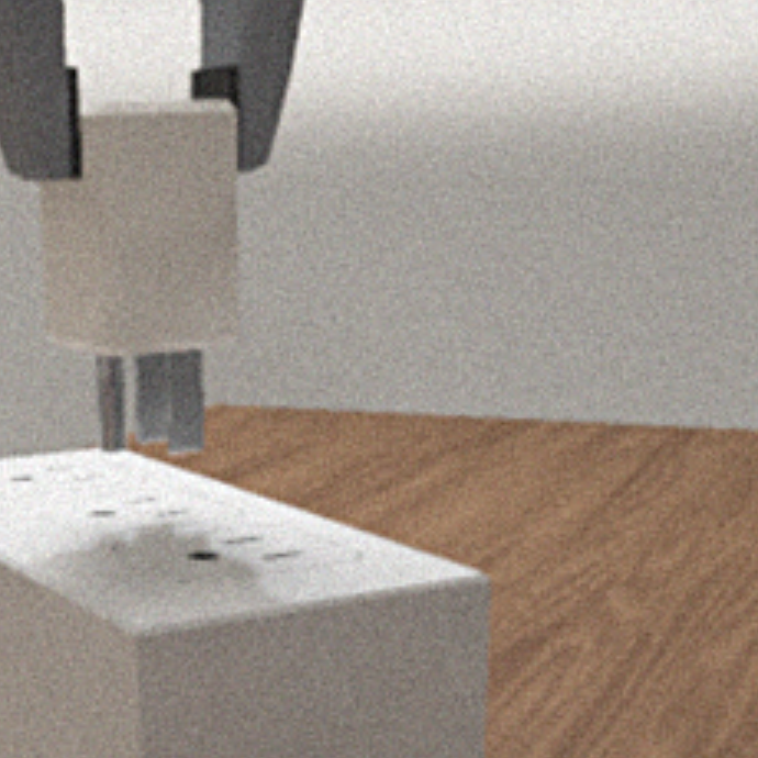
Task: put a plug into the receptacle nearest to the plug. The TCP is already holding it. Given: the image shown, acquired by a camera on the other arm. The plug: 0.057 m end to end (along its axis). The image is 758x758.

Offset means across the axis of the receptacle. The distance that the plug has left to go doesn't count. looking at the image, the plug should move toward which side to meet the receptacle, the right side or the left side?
the left side
